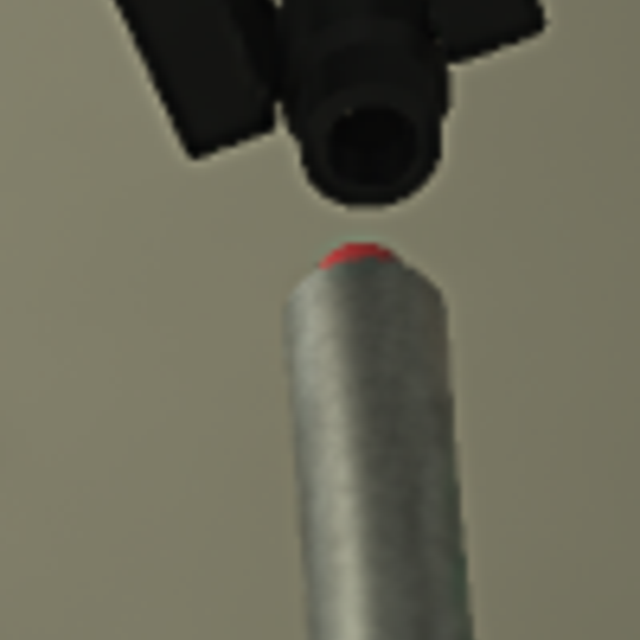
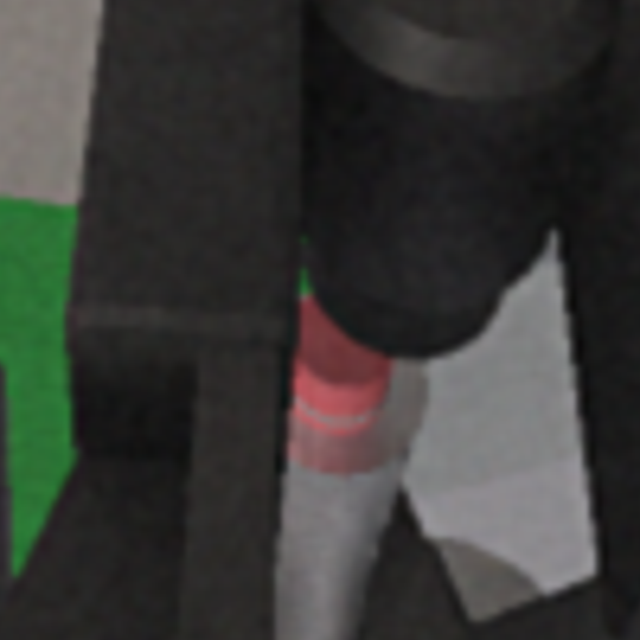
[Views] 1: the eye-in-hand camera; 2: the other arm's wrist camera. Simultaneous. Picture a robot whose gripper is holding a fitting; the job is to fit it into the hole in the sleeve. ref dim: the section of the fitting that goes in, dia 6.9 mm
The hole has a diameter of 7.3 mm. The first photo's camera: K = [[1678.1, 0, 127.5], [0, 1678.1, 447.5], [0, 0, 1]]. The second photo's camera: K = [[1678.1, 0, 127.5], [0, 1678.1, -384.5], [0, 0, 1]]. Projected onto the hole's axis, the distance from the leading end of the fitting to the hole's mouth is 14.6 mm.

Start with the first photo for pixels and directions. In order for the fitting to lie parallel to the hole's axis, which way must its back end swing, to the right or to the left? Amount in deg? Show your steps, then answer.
Tip at [360, 279]
30 mm back along its center line: [382, 551]
If it were straight, that would be at [383, 552]
The difference has a component of 1.0 px to the left
At about 16.49 px/mm, that's 1.0 / 16.49 = 0.1 mm
Its back end leans asin(0.1 / 30) = 0° that way
Answer: 0°
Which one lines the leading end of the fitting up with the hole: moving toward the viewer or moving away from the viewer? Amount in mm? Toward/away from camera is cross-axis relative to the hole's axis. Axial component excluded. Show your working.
The first photo: tip at [360, 279], hole at [370, 147]
The second photo: tip at [342, 335], hole at [403, 259]
Let g be the gap along the axis, d the offset away from the first photo's camera, and s the offset to the right in the first photo
s ≈ -1.7 mm
In the first photo it looks 9.6 mm out along the axis: 0.49 g + 0.87 d + 0.01 s = 9.6
In the second photo it looks 5.4 mm out along the axis: 0.47 g - 0.79 d - 0.4 s = 5.4
Solving: g = 14.7 mm, d = 2.8 mm
Answer: toward, 2.8 mm
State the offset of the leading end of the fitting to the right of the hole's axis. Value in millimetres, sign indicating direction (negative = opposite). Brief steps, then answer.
Tip at [360, 279], hole at [370, 147]
Gap along the axis ≈ 14.6 mm
Pushed straight in, it lands at [352, 180]
Its miss has a component of 21.6 px to the left
Scale that way ≈ 12.47 px/mm
Offset = 21.6 / 12.47 = 1.7 mm
Answer: -1.7
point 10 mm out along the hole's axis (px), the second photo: [387, 340]
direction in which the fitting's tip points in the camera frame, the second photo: [-0.01, -0.75, -0.67]
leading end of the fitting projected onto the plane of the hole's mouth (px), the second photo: [360, 219]
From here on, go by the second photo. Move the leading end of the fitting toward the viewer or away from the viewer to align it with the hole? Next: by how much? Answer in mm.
toward, 1.8 mm
